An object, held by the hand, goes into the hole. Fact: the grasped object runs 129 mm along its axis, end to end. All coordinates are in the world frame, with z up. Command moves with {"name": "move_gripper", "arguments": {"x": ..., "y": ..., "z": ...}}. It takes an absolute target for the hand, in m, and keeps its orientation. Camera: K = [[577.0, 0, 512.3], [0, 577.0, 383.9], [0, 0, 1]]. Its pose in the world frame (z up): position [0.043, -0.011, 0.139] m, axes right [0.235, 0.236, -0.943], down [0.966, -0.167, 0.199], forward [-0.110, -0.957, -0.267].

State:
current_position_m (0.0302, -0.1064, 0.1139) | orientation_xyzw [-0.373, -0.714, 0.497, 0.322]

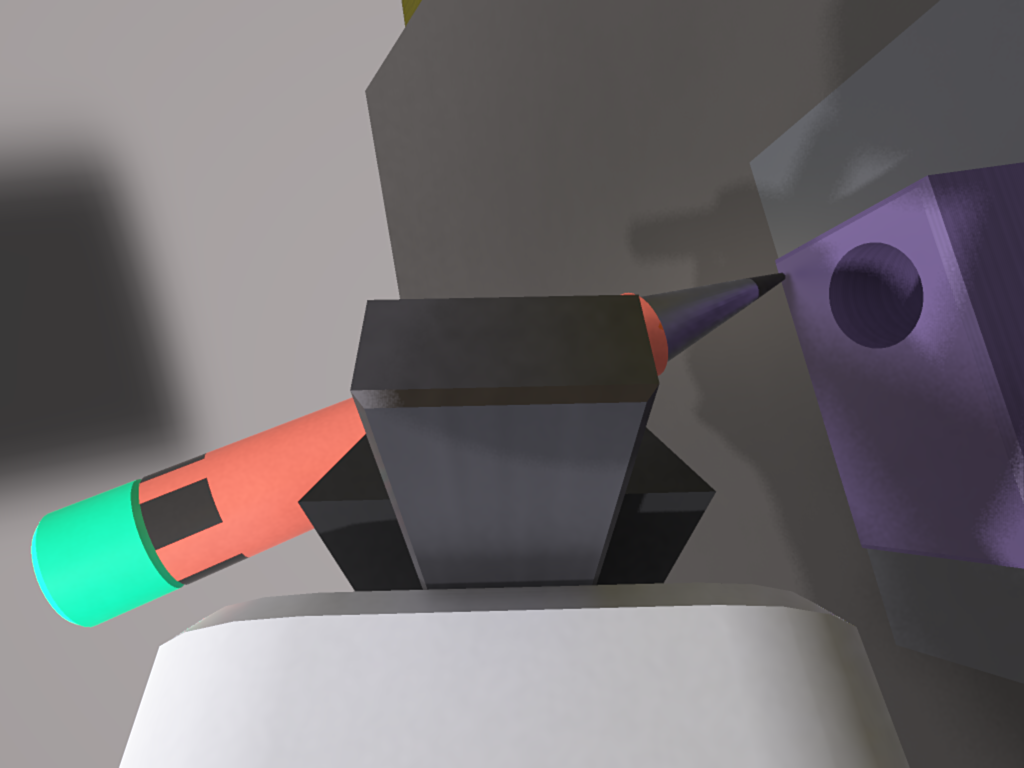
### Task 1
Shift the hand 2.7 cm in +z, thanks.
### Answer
{"name": "move_gripper", "arguments": {"x": 0.0302, "y": -0.1064, "z": 0.1409}}

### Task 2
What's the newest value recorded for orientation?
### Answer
[-0.373, -0.714, 0.497, 0.322]

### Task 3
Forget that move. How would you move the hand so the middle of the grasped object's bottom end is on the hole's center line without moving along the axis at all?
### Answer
{"name": "move_gripper", "arguments": {"x": 0.0402, "y": -0.0898, "z": 0.1139}}
